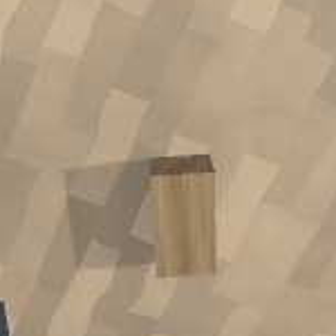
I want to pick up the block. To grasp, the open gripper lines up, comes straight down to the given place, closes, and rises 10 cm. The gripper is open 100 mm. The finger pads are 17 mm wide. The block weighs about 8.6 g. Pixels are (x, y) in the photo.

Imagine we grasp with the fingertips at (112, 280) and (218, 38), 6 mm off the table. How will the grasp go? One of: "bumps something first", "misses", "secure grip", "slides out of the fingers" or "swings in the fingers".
slides out of the fingers
